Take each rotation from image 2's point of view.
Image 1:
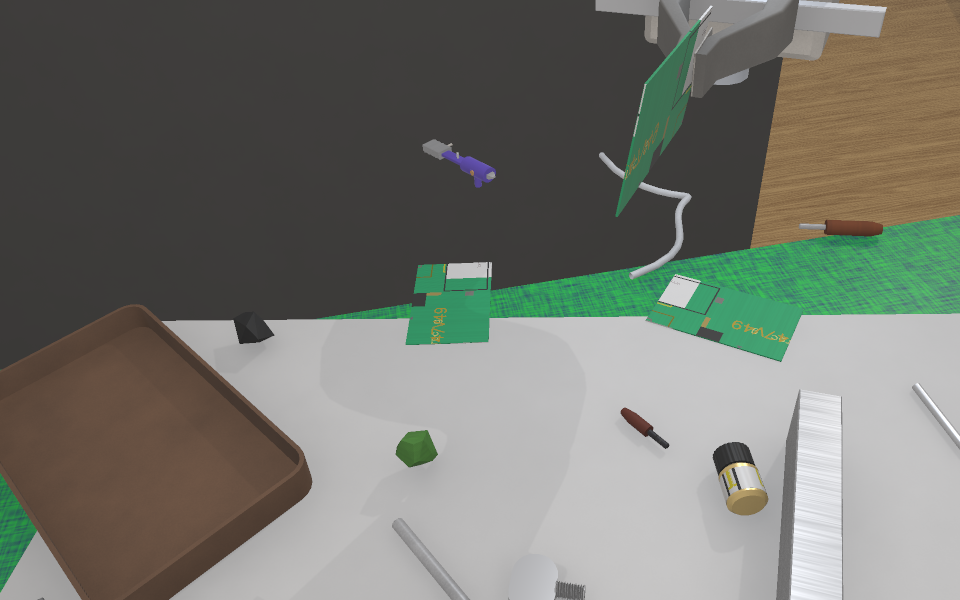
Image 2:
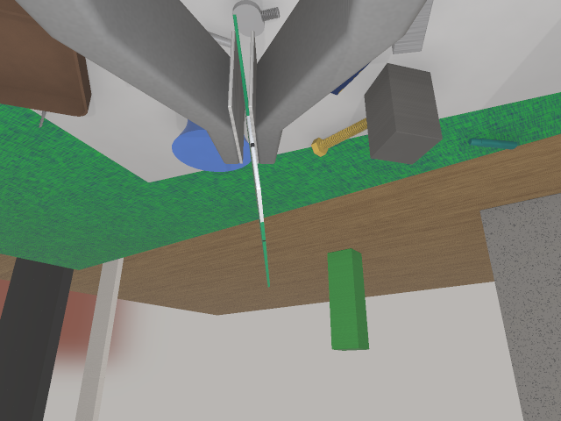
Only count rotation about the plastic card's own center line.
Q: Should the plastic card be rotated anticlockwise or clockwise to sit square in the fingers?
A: Clockwise
